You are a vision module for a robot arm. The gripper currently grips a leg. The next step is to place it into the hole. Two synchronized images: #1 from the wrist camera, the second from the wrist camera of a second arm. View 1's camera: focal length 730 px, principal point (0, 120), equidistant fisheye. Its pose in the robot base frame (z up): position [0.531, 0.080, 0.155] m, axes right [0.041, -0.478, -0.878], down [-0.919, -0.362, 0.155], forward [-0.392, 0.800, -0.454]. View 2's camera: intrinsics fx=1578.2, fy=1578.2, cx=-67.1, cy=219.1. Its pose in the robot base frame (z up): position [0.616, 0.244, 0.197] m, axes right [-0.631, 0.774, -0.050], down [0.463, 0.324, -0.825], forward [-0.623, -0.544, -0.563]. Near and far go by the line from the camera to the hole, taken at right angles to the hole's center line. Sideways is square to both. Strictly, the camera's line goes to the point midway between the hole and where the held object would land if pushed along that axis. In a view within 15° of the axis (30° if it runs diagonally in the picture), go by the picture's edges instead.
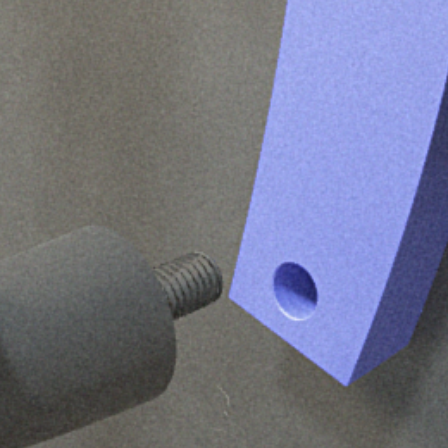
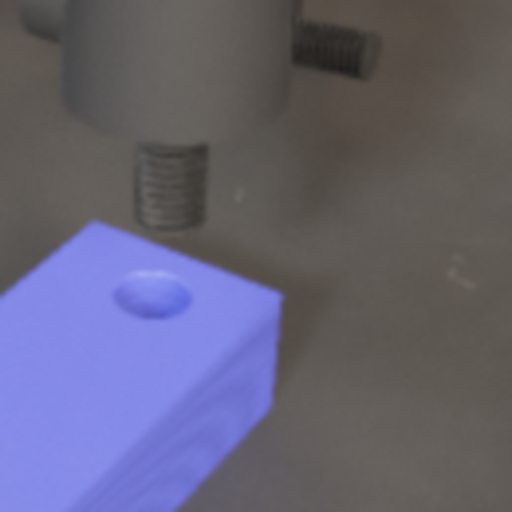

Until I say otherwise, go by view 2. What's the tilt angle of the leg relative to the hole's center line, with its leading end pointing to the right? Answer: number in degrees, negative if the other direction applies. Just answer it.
1
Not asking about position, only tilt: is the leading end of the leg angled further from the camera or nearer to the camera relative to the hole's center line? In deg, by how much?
Nearer, 2 degrees
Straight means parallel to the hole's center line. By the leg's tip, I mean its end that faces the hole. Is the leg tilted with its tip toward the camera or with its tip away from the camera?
It's tilted 2° with its tip toward the camera.
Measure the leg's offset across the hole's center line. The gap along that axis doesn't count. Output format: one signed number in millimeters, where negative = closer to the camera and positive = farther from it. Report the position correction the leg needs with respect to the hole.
9
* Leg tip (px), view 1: (204, 276)
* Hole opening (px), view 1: (294, 291)
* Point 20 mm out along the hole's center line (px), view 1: (220, 325)
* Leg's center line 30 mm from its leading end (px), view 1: (63, 335)
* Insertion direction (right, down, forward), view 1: [0.88, -0.15, 0.45]
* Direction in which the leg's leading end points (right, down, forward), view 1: [0.87, -0.19, 0.46]
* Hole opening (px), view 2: (152, 294)
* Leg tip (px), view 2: (169, 219)
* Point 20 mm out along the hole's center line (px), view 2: (156, 183)
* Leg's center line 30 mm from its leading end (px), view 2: (175, 21)
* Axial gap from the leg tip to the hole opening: 20 mm
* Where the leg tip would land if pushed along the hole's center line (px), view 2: (165, 332)
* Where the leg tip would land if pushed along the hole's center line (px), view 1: (278, 247)
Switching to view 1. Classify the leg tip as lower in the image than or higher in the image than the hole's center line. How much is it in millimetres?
Higher, 9 mm
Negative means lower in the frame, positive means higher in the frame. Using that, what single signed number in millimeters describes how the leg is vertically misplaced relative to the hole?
+9 mm
